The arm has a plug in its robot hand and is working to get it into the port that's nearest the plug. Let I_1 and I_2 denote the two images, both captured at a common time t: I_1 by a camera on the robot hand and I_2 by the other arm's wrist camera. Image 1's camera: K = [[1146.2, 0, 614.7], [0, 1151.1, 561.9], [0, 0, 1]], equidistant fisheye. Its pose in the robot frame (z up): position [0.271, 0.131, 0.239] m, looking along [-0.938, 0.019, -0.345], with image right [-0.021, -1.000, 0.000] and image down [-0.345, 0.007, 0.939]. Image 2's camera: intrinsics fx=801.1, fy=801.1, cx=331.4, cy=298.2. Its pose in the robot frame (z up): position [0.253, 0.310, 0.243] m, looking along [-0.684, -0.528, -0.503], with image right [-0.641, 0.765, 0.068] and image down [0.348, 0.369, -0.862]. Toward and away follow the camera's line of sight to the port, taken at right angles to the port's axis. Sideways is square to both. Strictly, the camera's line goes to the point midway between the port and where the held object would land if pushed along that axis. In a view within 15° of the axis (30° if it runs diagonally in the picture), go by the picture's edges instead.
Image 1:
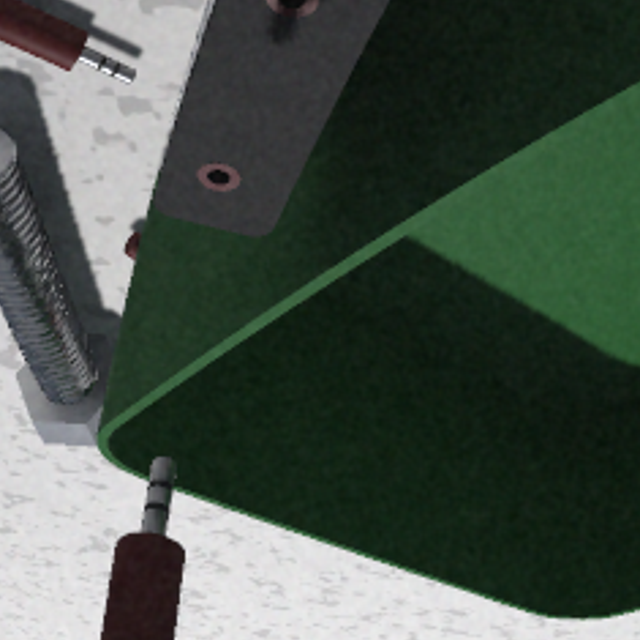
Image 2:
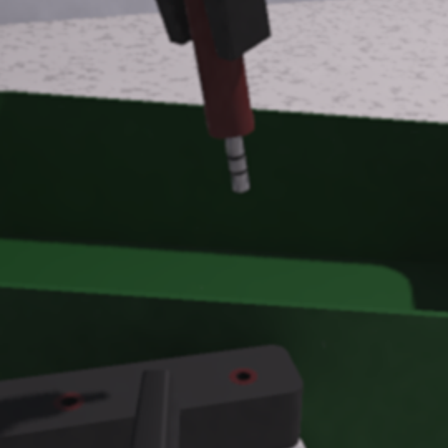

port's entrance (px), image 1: (218, 177)
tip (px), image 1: (165, 461)
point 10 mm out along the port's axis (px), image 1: (207, 227)
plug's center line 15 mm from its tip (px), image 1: (149, 557)
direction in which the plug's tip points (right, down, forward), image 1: [-0.06, -0.87, 0.49]
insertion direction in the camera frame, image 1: [0.00, -0.94, 0.34]
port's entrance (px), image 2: (243, 376)
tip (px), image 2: (241, 190)
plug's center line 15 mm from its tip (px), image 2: (230, 124)
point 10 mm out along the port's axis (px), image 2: (243, 342)
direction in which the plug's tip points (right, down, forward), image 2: [0.08, 0.82, 0.57]
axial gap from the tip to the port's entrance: 49 mm
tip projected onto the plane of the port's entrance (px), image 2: (239, 376)
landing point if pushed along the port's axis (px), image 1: (222, 173)
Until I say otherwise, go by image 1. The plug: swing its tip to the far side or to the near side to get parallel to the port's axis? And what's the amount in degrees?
10° to the near side
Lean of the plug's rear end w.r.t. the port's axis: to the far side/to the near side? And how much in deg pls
10° to the near side
